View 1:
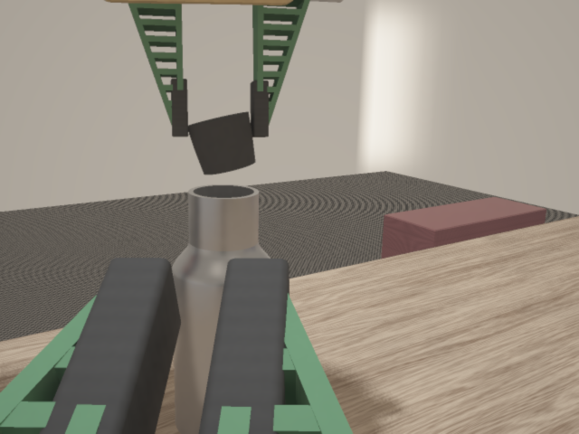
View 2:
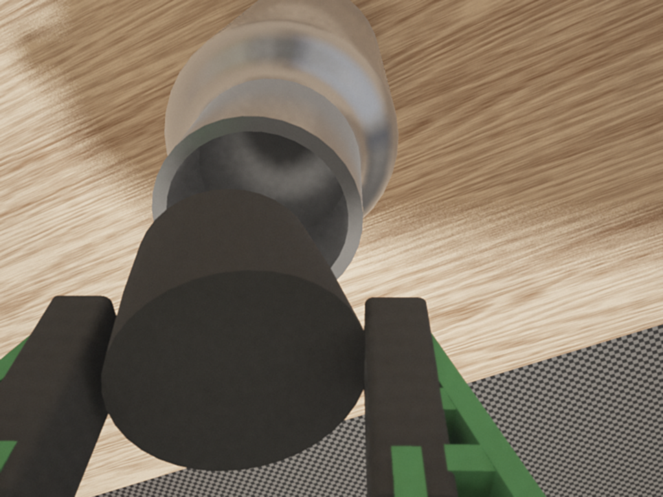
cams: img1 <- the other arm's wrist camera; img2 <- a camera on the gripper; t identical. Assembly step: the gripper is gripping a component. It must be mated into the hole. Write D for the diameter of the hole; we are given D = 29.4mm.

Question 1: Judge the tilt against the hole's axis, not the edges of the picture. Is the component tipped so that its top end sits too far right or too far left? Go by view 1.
left

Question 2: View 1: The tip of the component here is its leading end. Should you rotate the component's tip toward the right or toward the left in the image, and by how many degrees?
Toward the left, 14.0°

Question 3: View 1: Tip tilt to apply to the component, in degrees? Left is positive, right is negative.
+14.0°

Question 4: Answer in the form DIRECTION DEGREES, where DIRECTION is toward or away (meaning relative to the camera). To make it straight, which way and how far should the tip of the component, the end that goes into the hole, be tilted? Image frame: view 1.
away 2.1

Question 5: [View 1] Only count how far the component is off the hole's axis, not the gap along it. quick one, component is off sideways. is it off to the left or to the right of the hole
to the right

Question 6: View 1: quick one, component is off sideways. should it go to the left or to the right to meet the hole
to the left

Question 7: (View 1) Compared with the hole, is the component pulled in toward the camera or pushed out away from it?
Pushed out
